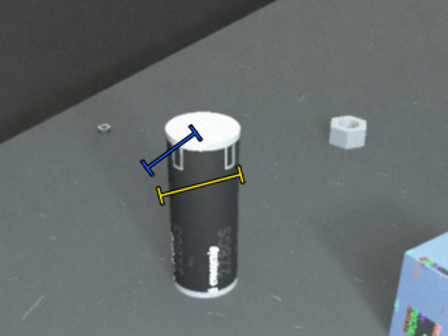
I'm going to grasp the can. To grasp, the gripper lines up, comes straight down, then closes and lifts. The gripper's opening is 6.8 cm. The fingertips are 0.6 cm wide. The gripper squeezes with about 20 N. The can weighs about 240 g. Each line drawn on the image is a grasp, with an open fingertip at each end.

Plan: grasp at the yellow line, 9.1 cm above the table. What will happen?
It's held firmly, and lifts cleanly.
